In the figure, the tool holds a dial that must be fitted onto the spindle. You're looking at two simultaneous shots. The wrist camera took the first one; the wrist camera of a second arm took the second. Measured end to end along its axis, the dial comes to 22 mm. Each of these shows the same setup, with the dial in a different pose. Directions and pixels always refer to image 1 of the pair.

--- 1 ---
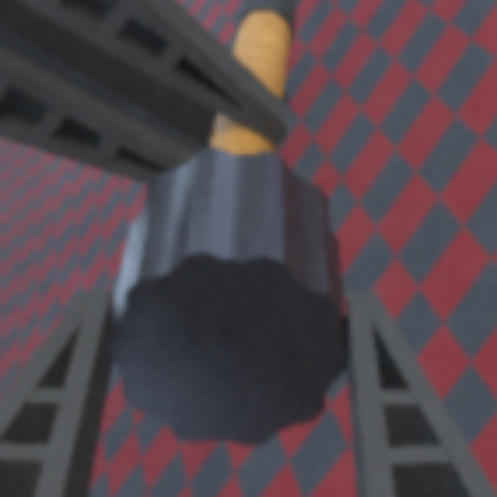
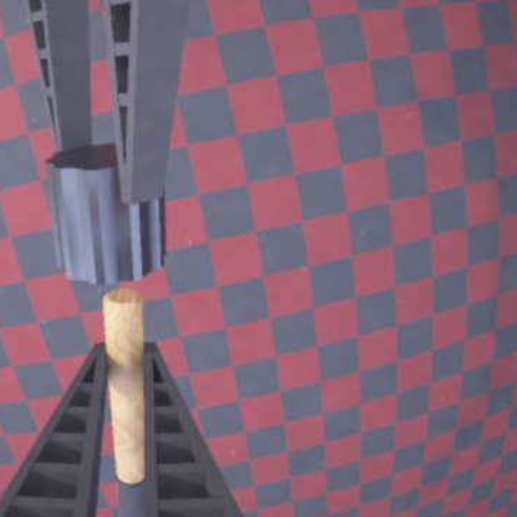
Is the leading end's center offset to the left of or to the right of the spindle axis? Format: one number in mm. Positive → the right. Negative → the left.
0.9

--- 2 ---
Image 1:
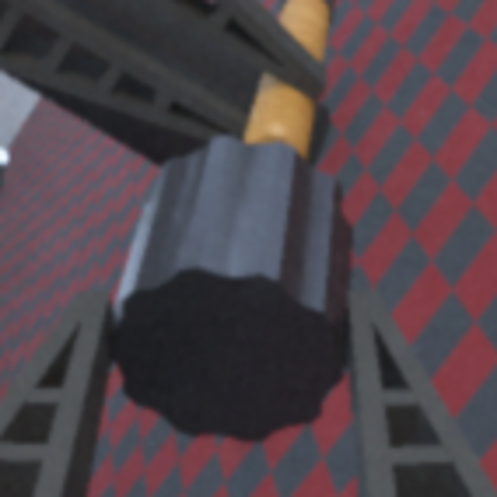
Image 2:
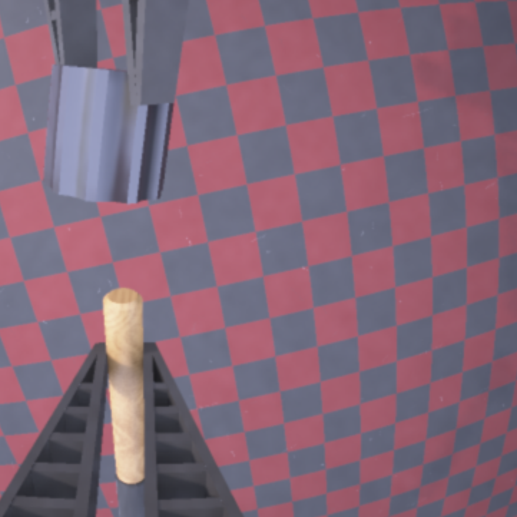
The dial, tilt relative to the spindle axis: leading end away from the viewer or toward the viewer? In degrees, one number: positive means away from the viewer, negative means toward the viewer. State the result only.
-9
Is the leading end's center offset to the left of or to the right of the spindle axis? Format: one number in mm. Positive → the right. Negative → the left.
-1.0

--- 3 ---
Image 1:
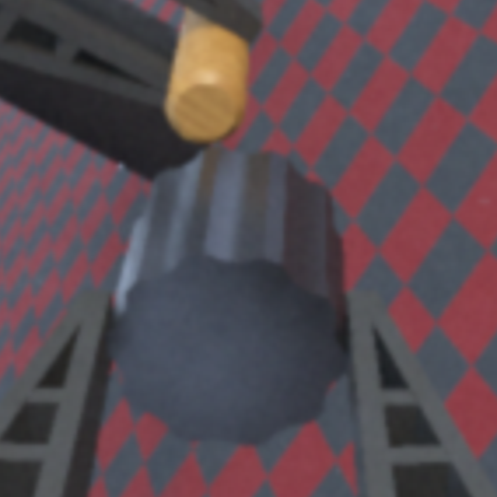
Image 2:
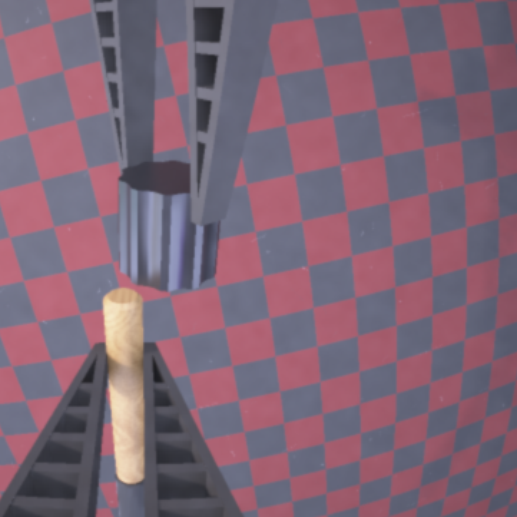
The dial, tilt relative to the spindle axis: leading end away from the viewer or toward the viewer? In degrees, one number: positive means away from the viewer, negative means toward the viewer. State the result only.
-1
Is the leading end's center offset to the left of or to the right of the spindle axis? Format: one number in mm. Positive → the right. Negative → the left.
4.8

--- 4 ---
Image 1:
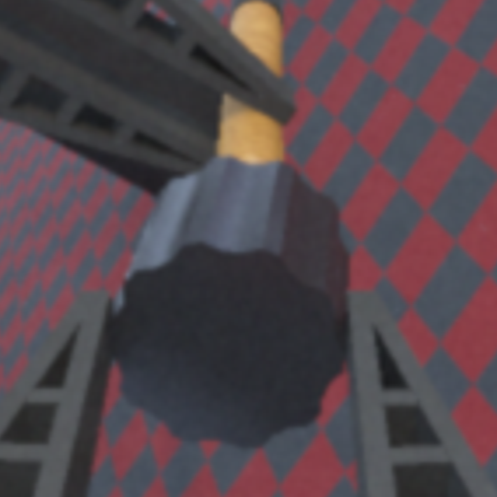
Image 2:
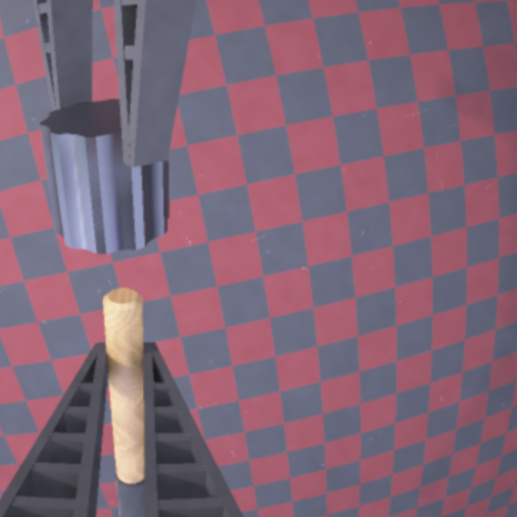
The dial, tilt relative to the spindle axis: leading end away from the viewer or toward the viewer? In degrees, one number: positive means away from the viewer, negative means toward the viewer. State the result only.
4
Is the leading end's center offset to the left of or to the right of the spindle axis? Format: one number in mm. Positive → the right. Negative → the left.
-0.1
